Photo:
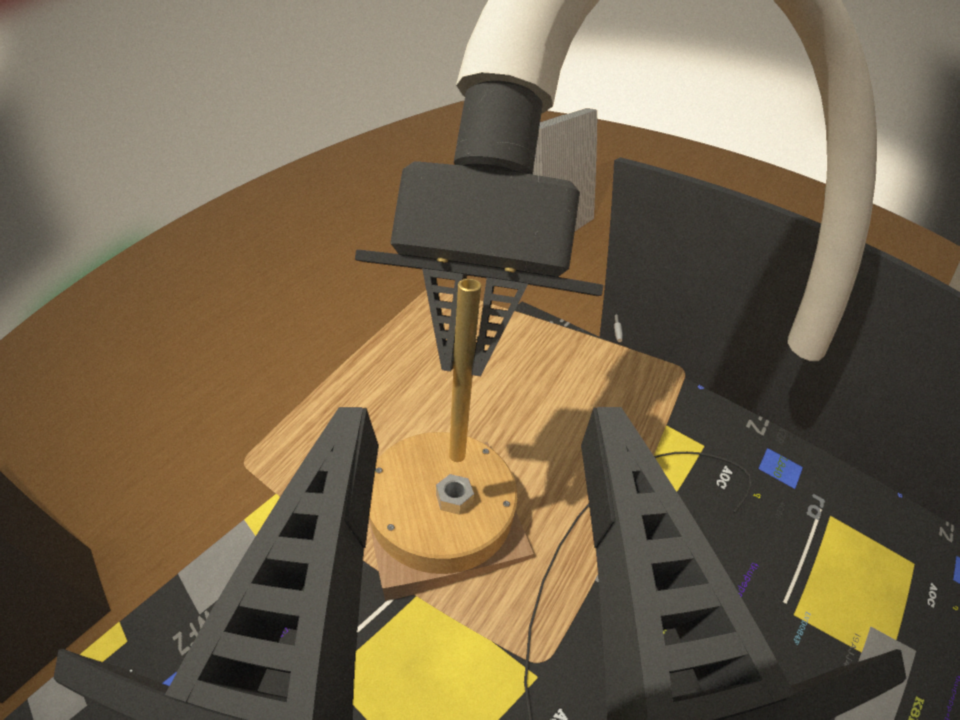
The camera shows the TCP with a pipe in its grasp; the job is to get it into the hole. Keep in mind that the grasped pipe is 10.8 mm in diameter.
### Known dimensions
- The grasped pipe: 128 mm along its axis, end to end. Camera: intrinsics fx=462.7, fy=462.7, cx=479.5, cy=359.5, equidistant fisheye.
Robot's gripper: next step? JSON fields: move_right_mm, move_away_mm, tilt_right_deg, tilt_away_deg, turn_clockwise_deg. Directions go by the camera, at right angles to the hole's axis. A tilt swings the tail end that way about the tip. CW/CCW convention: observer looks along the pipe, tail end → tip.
{"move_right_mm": 0.0, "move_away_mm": -0.9, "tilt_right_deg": 0, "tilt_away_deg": 0, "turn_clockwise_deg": 0}
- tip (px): (457, 455)
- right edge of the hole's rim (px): (464, 489)
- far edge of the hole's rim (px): (455, 481)
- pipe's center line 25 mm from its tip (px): (458, 430)
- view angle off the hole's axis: 33°
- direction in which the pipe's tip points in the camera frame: [-0.08, 0.76, 0.65]
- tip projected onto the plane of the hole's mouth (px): (454, 488)
